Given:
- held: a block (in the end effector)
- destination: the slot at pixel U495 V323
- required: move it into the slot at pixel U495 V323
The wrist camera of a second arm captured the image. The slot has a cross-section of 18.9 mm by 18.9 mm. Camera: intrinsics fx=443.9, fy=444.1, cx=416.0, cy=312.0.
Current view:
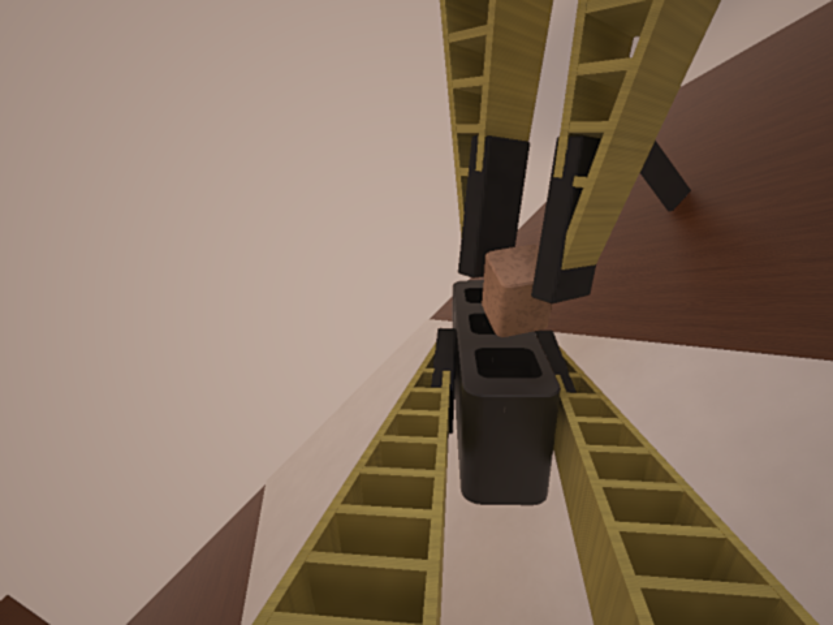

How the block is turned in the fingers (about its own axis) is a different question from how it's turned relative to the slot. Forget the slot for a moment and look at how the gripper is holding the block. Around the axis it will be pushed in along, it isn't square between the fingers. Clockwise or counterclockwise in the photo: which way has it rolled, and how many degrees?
clockwise, 30 degrees
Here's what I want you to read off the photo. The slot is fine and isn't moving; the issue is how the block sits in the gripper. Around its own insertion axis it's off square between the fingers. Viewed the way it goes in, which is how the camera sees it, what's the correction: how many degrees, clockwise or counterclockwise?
30 degrees counterclockwise
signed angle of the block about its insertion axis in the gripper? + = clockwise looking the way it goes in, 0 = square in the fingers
+30°
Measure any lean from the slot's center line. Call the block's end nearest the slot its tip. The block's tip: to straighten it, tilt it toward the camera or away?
Toward, by 21°.
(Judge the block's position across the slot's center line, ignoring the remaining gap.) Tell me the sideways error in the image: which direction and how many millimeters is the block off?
Right, 6 mm
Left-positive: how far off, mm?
-6 mm
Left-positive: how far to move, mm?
6 mm
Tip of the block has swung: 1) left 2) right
1
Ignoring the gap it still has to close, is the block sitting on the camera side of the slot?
Yes
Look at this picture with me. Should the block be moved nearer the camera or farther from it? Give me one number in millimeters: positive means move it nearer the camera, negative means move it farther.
-21 mm
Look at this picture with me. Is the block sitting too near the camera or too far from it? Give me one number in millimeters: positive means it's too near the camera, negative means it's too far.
+21 mm
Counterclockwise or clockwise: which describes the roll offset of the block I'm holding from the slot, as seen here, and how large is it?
Counterclockwise, 14°.
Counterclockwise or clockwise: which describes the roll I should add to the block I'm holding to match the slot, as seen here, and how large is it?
Clockwise, 14°.
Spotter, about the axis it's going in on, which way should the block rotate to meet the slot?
Clockwise
